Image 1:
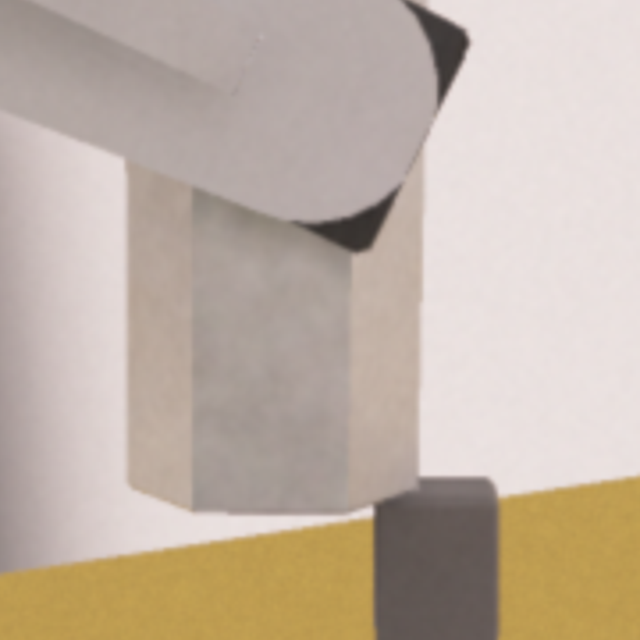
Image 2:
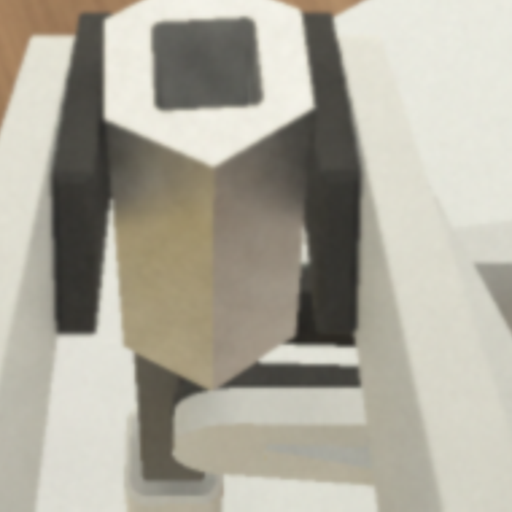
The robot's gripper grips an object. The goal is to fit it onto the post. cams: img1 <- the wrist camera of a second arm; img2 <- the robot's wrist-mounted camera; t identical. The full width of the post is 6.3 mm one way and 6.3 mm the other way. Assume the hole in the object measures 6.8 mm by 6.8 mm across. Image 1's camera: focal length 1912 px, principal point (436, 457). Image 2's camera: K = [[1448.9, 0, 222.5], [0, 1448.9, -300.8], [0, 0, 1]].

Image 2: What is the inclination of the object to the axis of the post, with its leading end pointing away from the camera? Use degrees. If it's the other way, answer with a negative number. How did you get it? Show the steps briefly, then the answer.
If it were straight, the object would be seen about 26° from end-on
It's seen about 28° from end-on
Its rear end leans 28 - 26 = 2° further from the camera, so its leading end points nearer to the camera
So: -2

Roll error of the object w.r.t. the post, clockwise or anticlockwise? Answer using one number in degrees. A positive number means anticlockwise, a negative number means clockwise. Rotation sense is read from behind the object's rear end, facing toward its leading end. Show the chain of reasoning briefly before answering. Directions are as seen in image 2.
Across its leading end, its midline runs from (122, 300) to (289, 290)
Matched to the post, that would run from (122, 295) to (290, 295)
So it's rolled about 3° anticlockwise
So: 3

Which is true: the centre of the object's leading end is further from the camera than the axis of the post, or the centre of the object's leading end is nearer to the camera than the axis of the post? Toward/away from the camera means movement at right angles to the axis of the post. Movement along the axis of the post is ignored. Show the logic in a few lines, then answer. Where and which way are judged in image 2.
Image 2: leading end at (206, 295), post at (166, 197)
Image 1: leading end at (273, 491), post at (436, 485)
Let g be the gap along the axis, d the offset away from image 2's camera, and s the offset to the right in image 2
s ≈ 3.0 mm
In image 2 it looks -7.1 mm out along the axis: 0.5 g + 0.87 d - 0.02 s = -7.1
In image 1 it looks -0.3 mm out along the axis: 0.98 g - 0.18 s = -0.3
Solving: g = 0.2 mm, d = -8.2 mm
So: nearer
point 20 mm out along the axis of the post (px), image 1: (436, 92)
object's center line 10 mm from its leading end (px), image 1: (274, 291)
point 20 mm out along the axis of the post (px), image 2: (161, 49)
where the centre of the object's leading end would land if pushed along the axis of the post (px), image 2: (206, 297)
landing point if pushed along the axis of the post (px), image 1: (273, 497)
